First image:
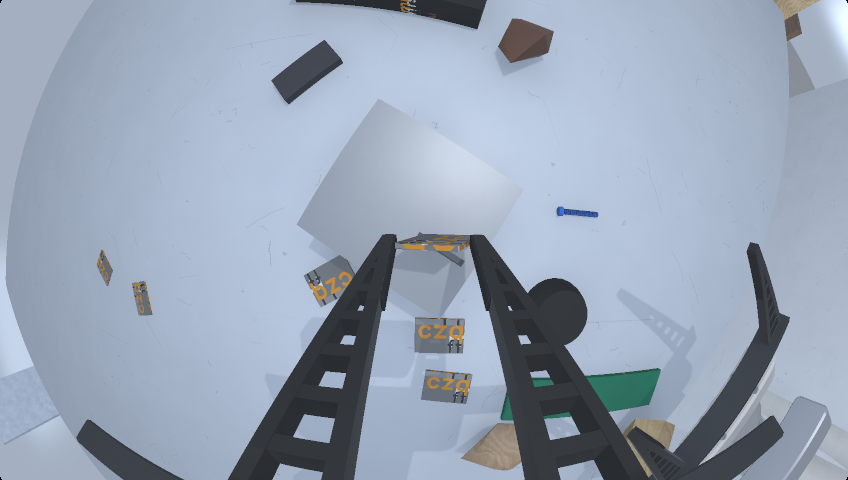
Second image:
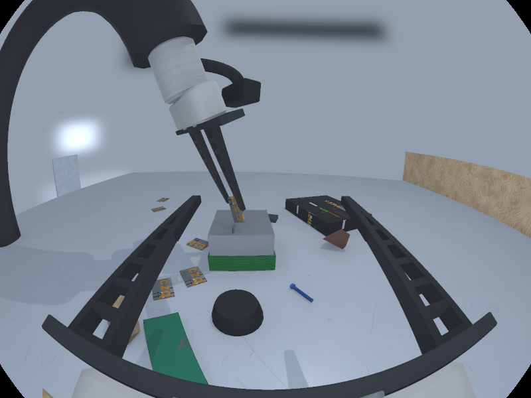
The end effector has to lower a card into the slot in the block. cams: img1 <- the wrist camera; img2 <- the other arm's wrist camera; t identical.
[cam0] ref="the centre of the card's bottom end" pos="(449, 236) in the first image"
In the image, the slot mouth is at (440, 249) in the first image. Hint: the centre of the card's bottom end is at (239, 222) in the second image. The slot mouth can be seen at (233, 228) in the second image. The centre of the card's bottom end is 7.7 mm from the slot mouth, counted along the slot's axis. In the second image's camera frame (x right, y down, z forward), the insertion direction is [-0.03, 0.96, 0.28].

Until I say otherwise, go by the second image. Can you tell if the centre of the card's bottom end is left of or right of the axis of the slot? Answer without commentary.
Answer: right

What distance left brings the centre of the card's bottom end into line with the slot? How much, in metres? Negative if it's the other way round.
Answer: +0.0072

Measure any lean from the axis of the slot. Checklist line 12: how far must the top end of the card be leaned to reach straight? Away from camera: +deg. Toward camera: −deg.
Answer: -15°

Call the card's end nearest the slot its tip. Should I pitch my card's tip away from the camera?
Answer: Yes.

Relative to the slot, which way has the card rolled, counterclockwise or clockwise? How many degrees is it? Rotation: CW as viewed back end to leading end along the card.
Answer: counterclockwise, 33 degrees

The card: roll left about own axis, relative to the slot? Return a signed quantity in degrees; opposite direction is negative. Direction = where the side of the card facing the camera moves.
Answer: -33
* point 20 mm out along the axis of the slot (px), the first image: (442, 253)
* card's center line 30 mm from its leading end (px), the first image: (426, 246)
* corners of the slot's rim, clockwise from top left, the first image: (419, 232), (464, 261), (460, 266), (416, 237)
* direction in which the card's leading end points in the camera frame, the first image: [0.35, -0.12, 0.93]
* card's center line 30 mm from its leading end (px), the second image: (232, 197)
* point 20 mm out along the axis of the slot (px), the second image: (233, 212)
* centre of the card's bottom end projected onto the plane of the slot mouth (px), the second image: (239, 228)
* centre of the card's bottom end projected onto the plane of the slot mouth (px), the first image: (448, 236)

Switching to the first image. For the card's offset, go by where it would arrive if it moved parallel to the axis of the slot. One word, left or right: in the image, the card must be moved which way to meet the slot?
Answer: left

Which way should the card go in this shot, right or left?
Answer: It should go left.

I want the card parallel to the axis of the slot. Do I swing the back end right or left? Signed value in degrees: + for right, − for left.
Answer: +20
